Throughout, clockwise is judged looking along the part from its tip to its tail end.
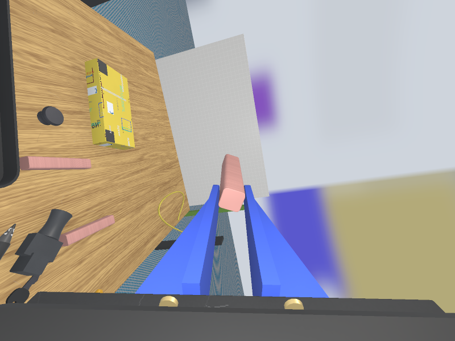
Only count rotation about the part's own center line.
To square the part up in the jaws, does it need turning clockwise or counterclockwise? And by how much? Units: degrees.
clockwise, 18°
